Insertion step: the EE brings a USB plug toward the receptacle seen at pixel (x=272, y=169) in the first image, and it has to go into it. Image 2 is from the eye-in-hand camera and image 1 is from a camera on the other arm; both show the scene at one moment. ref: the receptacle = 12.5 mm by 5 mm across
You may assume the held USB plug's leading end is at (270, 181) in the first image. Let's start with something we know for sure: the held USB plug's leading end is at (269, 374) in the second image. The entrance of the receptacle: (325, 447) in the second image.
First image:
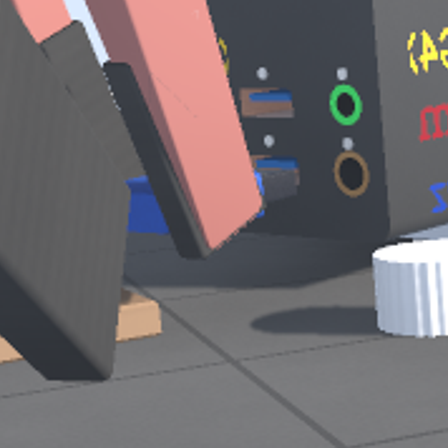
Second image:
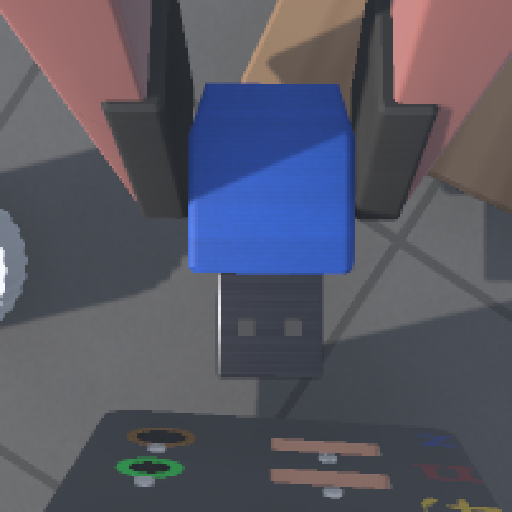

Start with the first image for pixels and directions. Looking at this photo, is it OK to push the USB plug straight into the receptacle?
Not yet. Swing the USB plug's tail end 3 degrees further from the camera, pivoting on its tip. Move the USB plug 1.9 mm toward the top of the picture and 6.7 mm further from the camera. Then guide it straight in.

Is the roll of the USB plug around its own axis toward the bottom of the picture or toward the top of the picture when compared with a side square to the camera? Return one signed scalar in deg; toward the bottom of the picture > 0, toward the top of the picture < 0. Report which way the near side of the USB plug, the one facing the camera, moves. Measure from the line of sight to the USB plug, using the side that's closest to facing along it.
12
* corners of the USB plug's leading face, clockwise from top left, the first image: (242, 167), (295, 169), (298, 195), (245, 192)
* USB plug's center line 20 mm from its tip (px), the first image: (189, 199)
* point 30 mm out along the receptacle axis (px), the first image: (145, 195)
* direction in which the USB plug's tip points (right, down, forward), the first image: [0.50, -0.23, 0.84]
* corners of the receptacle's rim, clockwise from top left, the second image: (271, 438), (377, 444), (381, 456), (270, 449)
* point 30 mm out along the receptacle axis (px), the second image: (342, 185)
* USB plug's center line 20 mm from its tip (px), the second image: (271, 199)
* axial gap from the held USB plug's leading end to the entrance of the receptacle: 7.8 mm
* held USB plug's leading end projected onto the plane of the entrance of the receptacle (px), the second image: (265, 442)
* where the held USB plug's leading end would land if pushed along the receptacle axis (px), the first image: (301, 174)
